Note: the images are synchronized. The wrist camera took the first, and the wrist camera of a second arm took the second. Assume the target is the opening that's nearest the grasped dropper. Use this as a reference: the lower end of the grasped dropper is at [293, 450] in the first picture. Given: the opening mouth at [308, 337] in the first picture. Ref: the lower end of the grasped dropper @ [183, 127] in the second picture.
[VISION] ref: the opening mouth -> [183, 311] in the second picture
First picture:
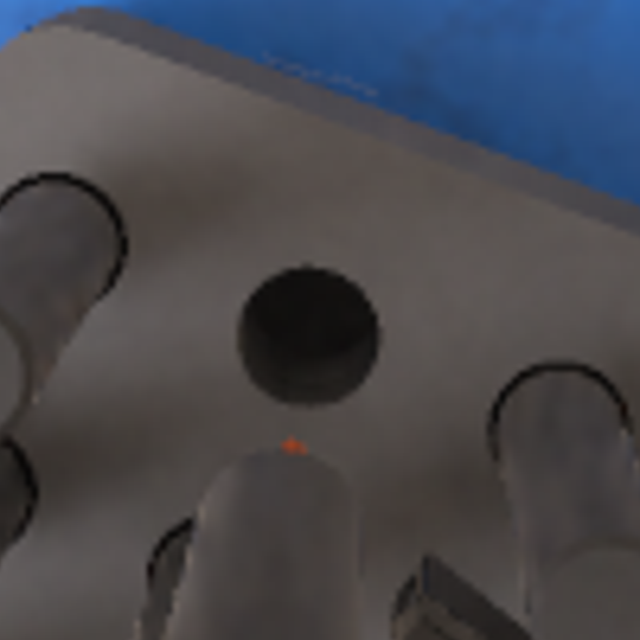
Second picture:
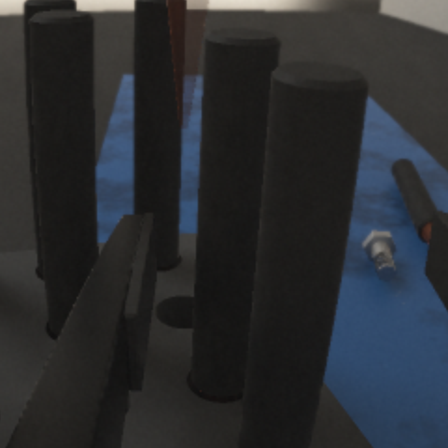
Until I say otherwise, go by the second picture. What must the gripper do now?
It's lined up and straight, so push it straight in.
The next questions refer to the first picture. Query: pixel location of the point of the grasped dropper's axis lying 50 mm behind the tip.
[272, 588]
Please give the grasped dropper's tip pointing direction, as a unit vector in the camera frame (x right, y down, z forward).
[0.00, -0.18, 0.98]
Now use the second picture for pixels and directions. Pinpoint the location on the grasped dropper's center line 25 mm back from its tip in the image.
[187, 17]
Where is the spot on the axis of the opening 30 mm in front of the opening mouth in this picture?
[187, 209]
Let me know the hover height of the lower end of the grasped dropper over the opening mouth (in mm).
51 mm
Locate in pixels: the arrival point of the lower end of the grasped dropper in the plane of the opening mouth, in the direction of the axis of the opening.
[178, 313]
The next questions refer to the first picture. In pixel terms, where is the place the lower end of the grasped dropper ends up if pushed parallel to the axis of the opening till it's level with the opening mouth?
[308, 353]
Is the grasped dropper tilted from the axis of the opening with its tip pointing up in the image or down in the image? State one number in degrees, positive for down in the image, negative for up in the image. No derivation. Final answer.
-0.1
